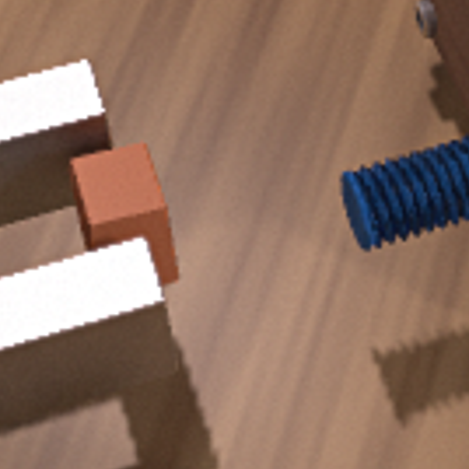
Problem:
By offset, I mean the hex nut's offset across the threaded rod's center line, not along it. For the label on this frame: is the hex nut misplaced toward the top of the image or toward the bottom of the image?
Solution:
Top

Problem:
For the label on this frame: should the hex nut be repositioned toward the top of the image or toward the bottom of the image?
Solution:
Bottom

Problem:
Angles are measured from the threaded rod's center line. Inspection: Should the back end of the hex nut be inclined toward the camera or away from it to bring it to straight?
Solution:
The back end should be inclined 3° away from the camera.
